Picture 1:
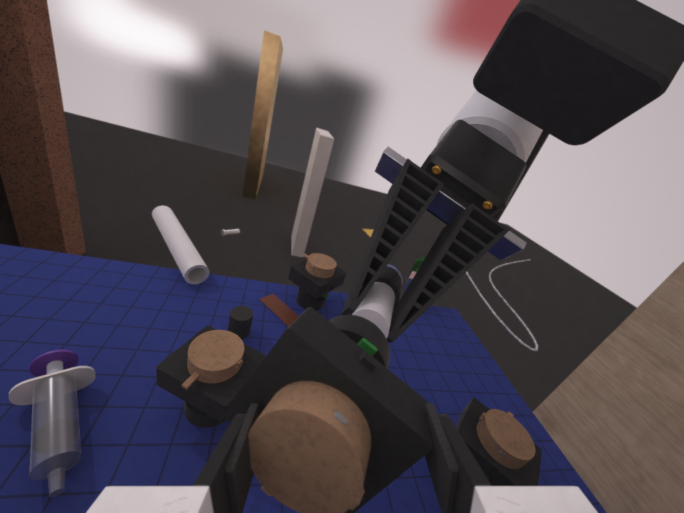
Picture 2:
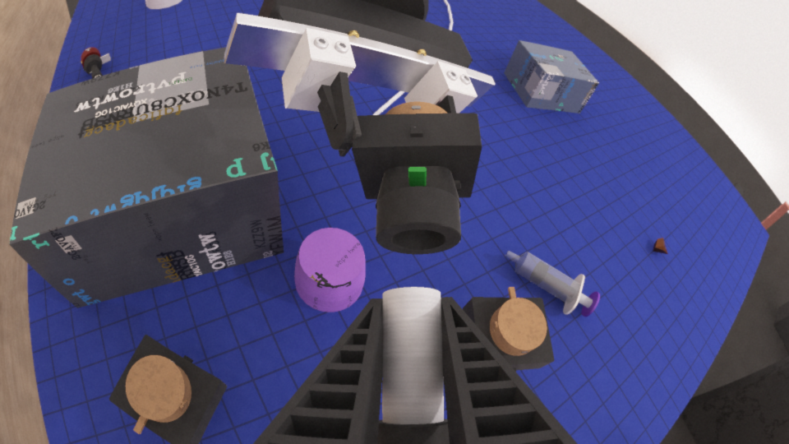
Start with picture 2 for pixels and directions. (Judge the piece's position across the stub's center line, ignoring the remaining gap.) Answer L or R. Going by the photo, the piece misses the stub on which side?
R

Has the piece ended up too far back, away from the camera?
Yes
